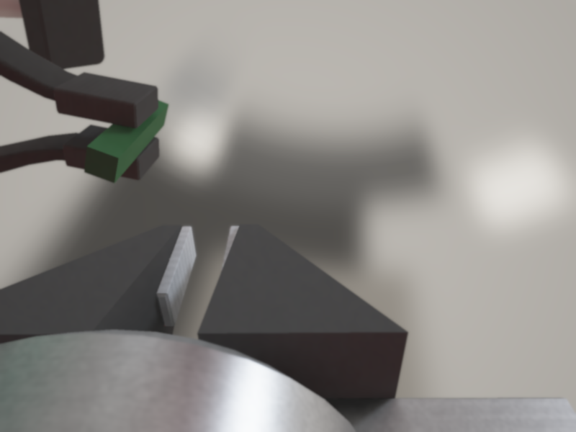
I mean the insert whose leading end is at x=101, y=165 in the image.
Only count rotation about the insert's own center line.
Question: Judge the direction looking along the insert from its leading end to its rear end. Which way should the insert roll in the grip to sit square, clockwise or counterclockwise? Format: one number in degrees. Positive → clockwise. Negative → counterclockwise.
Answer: -12
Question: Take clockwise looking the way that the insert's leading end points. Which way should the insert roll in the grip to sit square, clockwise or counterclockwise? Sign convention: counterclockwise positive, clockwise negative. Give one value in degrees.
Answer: -12
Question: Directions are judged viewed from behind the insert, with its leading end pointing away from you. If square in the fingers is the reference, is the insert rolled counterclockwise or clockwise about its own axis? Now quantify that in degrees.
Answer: 12° counterclockwise
